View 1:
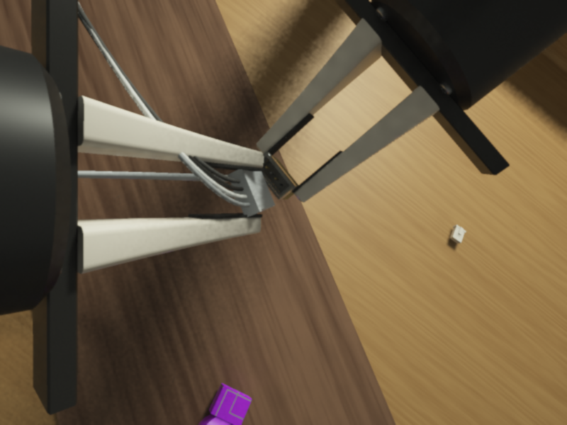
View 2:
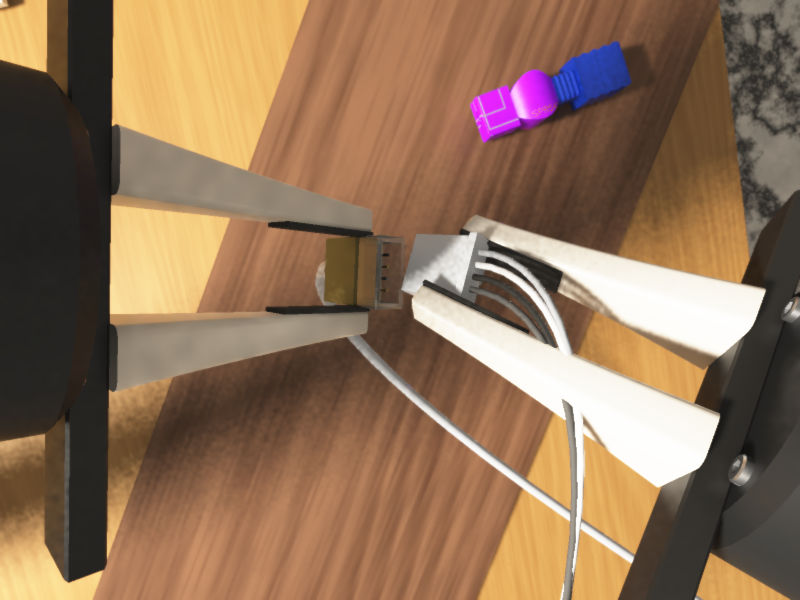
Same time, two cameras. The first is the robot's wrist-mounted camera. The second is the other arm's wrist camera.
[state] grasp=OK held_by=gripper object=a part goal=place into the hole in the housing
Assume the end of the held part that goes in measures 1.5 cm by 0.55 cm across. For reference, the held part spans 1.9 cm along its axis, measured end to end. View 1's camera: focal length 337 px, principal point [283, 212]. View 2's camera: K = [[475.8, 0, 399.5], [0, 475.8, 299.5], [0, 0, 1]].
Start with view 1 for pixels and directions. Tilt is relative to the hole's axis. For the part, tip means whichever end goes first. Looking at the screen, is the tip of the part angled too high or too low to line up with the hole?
Too high

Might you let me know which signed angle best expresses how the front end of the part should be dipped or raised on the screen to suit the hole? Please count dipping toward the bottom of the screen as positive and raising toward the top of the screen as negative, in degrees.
+4°

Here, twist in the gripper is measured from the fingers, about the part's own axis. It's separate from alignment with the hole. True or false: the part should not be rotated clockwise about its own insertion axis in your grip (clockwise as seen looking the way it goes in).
False

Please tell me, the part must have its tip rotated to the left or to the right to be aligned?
To the left.

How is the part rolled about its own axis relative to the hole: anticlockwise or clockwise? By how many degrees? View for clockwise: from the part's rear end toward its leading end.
Clockwise, 16°

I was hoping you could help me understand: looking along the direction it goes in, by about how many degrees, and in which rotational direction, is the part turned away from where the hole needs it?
16° clockwise

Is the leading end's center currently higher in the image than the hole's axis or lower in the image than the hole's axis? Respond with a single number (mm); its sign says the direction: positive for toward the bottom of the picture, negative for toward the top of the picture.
+6

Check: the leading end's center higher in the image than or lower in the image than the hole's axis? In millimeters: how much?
Lower, 6 mm

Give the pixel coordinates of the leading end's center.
[262, 190]

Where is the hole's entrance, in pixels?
[272, 175]

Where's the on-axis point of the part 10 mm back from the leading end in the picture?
[253, 191]

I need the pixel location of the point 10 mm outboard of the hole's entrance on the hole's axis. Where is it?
[267, 173]

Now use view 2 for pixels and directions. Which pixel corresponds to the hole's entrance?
[391, 272]

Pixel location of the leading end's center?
[414, 265]

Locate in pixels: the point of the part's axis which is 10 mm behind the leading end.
[445, 267]

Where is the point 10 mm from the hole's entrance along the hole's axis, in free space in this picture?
[416, 274]

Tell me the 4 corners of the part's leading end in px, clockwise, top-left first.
[415, 233], [428, 241], [413, 295], [400, 289]

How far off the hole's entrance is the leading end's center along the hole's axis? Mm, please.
1 mm

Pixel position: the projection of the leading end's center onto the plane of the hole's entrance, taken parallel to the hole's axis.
[413, 265]

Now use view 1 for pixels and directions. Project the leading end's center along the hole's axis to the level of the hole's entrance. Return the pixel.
[262, 190]

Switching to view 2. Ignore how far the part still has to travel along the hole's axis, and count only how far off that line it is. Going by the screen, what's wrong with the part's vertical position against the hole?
It's high

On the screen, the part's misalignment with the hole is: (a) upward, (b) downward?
(a) upward
